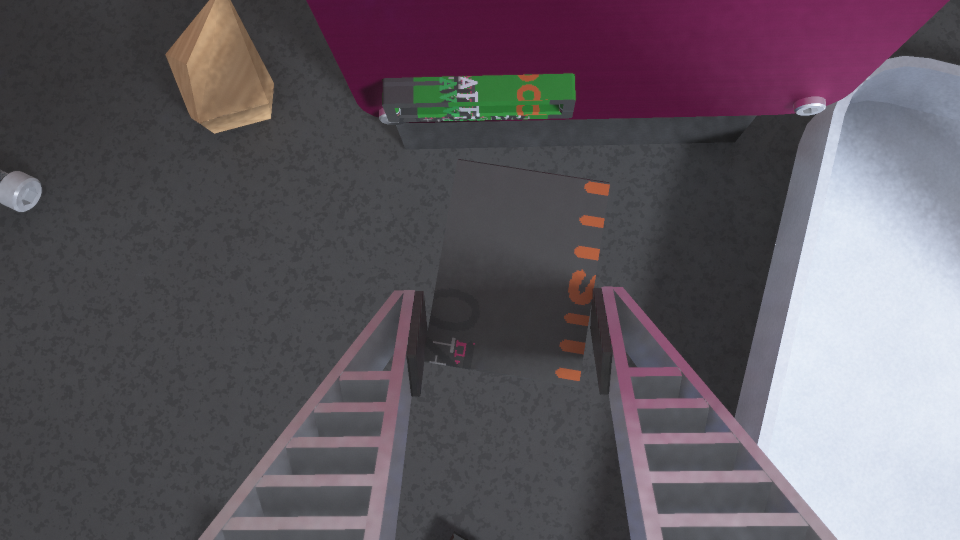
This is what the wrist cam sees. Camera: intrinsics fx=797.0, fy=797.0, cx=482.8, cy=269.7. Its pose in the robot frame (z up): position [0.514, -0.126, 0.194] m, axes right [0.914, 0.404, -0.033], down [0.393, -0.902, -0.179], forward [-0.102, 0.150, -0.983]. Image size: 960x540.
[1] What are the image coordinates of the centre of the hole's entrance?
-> [479, 111]
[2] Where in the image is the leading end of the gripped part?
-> [533, 171]
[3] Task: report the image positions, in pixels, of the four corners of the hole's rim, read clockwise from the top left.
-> [397, 108], [561, 105], [559, 113], [400, 117]
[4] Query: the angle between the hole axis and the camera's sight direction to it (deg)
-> 68
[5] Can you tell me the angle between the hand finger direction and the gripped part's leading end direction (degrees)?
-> 49
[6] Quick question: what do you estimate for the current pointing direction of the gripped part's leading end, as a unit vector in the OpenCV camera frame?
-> [0.17, -0.98, 0.10]
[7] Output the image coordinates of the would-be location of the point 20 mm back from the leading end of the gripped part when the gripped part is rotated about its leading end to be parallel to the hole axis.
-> [536, 297]
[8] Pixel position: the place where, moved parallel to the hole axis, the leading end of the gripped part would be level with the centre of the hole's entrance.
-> [532, 113]
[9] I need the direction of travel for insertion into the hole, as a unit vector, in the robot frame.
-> [-0.42, 0.91, 0.00]
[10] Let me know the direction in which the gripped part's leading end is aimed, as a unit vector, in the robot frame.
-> [-0.24, 0.97, 0.07]
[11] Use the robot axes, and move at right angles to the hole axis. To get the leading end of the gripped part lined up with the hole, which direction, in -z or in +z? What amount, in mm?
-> 2 mm +z
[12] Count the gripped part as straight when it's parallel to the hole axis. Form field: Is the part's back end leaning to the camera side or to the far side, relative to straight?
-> The back end leans 4° to the far side.
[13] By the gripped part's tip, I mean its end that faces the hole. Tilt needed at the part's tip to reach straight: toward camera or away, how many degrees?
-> Away, 4°
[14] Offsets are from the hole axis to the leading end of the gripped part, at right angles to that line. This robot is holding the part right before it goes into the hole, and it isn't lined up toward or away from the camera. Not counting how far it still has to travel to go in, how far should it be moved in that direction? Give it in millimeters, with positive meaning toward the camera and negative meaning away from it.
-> +2 mm
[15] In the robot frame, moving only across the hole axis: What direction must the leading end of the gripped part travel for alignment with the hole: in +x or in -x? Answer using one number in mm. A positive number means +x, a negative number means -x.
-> -8
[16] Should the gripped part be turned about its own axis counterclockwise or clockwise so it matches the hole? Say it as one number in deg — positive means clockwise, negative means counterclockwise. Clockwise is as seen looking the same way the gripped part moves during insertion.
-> 0
